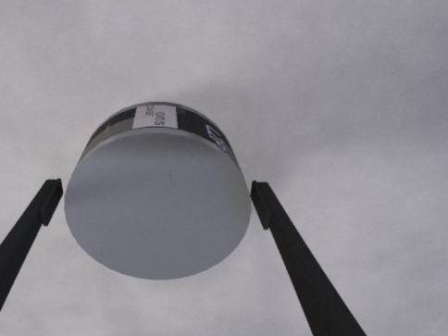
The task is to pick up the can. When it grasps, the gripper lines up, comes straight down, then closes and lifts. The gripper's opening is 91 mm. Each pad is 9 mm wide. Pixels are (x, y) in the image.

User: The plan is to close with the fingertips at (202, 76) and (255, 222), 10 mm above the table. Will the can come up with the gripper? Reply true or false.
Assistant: false
